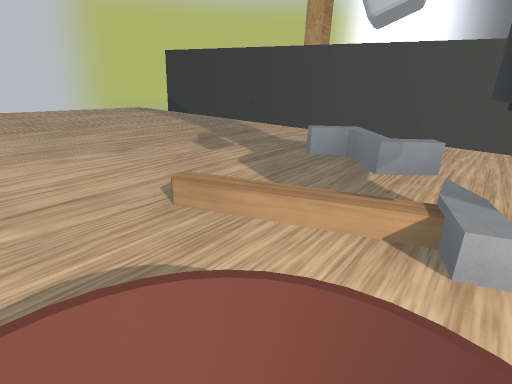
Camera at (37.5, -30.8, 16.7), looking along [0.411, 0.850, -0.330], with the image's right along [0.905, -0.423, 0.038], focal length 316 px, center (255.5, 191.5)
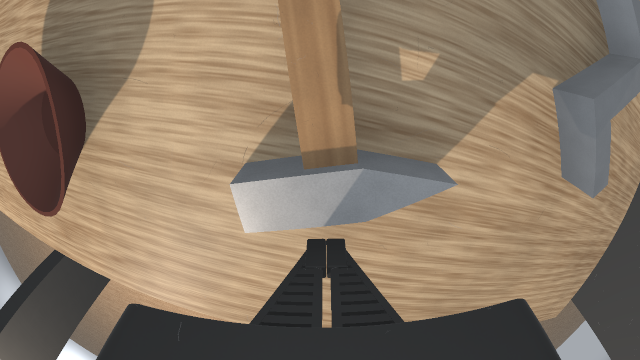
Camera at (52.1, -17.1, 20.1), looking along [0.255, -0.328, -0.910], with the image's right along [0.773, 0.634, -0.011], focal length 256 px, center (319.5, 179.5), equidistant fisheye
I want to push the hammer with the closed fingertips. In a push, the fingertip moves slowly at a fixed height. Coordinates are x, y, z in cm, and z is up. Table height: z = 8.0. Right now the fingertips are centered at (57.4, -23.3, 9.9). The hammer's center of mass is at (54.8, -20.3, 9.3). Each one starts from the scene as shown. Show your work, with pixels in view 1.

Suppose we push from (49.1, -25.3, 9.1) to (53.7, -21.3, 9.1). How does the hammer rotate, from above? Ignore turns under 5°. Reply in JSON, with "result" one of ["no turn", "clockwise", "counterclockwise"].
Center of mass: (444, 224)
Path: (465, 303) to (446, 237)
The line of the push goes through the center of mass.
That leaves almost no lever to turn it.
Answer: {"result": "no turn"}

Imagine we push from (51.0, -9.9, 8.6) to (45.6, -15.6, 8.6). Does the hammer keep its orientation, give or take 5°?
Center of mass: (444, 224)
Path: (293, 187) to (266, 225)
Looking along the push, its line passes 10.0 cm right of the center of mass.
Pushing on the right turns it counterclockwise.
Answer: No

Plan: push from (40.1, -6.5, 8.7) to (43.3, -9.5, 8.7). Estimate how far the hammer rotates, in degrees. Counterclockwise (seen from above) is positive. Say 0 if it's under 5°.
Center of mass: (444, 224)
Path: (148, 186) to (200, 194)
The line of the push goes through the center of mass.
That leaves almost no lever to turn it.
Answer: 0
